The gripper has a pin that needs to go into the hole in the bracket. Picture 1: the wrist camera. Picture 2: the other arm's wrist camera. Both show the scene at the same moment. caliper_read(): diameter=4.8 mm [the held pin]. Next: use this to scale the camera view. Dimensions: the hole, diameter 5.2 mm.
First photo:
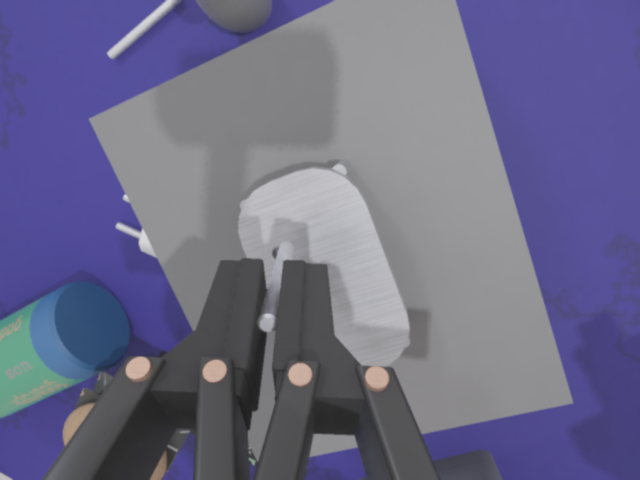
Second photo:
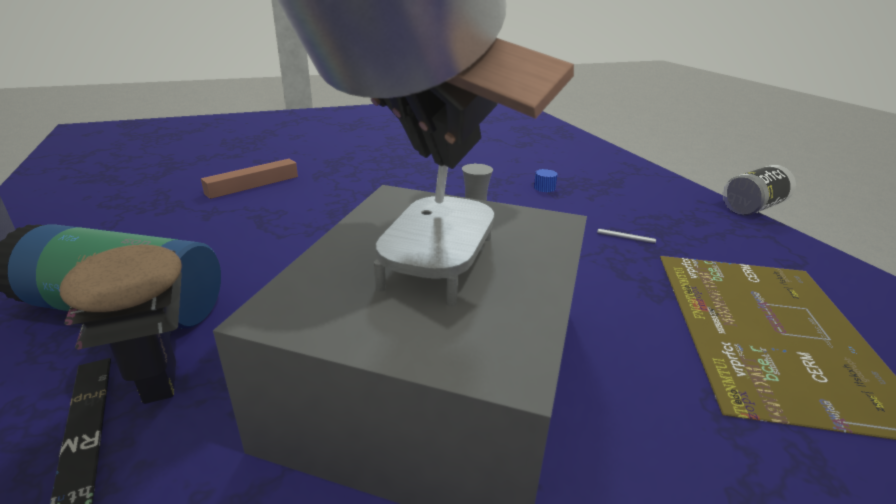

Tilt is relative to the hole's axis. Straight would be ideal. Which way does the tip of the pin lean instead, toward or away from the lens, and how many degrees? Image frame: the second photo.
Away from the lens, 7°

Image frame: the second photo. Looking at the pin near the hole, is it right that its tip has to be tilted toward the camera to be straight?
Yes

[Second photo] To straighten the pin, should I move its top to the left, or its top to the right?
Top to the left

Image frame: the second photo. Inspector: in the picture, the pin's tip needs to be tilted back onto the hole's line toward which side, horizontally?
Right

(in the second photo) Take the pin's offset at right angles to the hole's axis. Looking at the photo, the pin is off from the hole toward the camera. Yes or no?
No

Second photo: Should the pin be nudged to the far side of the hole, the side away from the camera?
No
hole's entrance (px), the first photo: (278, 254)
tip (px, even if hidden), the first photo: (286, 247)
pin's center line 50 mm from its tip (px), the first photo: (268, 322)
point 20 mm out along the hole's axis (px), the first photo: (262, 275)
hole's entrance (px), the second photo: (426, 212)
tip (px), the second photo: (438, 201)
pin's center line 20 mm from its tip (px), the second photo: (443, 168)
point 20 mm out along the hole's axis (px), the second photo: (426, 177)
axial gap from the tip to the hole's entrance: 6 mm
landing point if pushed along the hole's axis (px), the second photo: (438, 212)
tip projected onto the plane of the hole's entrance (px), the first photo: (290, 242)

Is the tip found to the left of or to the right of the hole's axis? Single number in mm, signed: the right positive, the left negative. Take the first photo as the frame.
4

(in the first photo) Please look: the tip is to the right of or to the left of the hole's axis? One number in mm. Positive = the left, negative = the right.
-4
